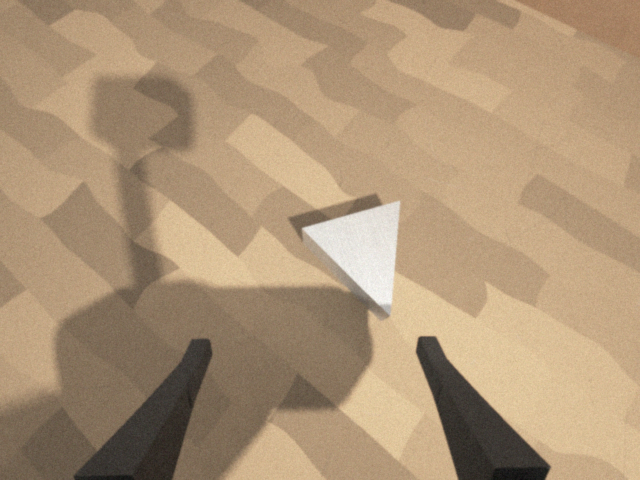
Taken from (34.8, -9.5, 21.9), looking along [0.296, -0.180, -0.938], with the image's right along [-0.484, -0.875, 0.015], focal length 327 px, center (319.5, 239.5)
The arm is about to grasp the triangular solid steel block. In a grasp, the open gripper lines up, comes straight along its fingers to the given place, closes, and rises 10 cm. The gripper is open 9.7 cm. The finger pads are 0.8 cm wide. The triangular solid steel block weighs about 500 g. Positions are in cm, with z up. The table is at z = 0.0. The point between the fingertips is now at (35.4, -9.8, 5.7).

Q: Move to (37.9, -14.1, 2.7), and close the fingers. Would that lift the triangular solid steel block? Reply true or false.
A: false

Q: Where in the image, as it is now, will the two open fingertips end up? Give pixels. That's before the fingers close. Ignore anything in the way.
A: (277, 274) and (436, 272)

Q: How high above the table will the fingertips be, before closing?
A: 2.7 cm

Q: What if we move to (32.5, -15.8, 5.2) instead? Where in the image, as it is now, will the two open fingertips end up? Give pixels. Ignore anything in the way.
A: (350, 338) and (545, 336)

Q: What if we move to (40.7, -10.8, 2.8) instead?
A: (207, 258) and (366, 257)

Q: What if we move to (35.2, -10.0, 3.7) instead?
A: (227, 349) and (409, 346)

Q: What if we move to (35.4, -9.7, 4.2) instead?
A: (218, 348) and (406, 346)
